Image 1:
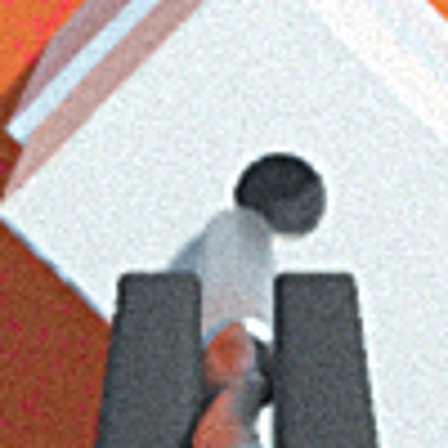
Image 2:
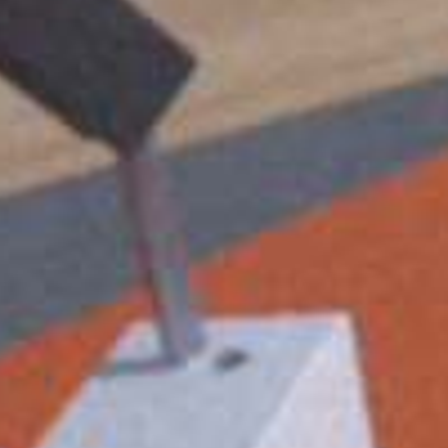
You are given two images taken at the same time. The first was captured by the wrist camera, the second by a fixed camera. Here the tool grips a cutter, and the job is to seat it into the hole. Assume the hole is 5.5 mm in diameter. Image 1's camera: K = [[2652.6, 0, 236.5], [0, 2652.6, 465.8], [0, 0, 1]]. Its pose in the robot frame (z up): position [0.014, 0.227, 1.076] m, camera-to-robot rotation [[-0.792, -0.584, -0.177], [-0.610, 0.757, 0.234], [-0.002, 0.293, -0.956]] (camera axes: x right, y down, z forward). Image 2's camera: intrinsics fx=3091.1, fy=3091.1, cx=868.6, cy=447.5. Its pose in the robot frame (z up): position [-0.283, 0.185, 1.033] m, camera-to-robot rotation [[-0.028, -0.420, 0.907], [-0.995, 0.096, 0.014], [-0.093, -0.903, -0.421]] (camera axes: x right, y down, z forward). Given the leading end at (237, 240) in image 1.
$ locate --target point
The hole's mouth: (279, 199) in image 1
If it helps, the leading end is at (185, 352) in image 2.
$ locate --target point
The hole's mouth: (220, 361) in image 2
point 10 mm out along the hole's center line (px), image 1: (281, 234)
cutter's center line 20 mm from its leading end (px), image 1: (237, 337)
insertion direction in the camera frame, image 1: [0.00, -0.29, 0.96]
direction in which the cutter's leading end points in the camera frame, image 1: [0.00, -0.33, 0.94]
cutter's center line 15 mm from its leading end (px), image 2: (150, 209)
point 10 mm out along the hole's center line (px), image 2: (201, 265)
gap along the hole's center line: 1 mm
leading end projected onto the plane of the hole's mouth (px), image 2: (187, 362)
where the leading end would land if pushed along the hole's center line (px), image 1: (237, 236)
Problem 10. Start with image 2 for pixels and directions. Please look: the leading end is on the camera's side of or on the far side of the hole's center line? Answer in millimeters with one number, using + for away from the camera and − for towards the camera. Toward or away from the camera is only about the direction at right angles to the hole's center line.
+1
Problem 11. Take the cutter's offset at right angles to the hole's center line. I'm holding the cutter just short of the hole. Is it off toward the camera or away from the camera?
It's off away from the camera.
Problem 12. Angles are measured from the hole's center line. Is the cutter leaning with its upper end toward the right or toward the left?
Its upper end is leaning toward the left.
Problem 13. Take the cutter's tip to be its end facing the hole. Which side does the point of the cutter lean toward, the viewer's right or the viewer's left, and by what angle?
The viewer's right, 2°
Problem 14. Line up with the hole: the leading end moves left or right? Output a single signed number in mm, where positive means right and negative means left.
+3
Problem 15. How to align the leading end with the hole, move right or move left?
right
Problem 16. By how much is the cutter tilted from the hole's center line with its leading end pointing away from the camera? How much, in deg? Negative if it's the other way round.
+1
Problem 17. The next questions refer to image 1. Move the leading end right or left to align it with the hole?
right
